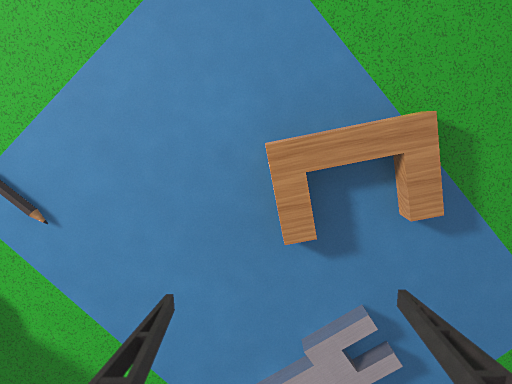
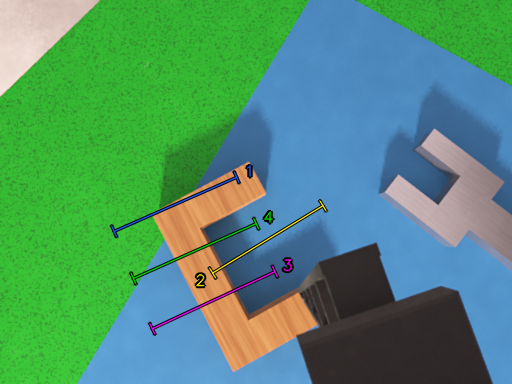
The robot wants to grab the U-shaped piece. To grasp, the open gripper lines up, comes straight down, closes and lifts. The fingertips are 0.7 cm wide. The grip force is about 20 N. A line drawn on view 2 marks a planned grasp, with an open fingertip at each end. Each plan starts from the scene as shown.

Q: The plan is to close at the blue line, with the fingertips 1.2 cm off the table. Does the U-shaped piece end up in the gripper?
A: No

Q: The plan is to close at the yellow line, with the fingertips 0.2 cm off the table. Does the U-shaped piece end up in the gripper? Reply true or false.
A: false
